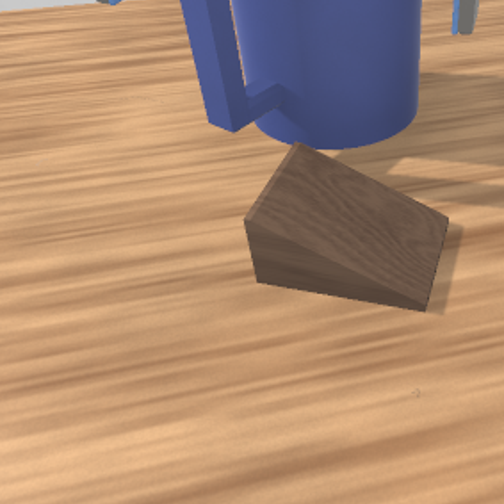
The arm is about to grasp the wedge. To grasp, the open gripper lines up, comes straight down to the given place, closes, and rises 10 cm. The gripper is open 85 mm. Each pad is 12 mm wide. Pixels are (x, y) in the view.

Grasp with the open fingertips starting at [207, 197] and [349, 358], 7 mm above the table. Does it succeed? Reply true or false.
false
